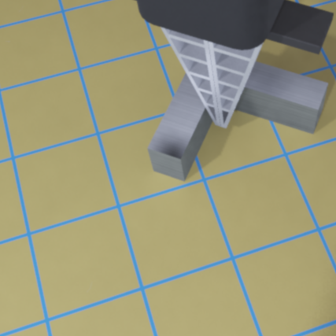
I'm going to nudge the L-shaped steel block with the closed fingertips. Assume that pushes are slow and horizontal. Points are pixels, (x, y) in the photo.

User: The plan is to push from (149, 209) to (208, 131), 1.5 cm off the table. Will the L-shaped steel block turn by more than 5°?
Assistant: No.
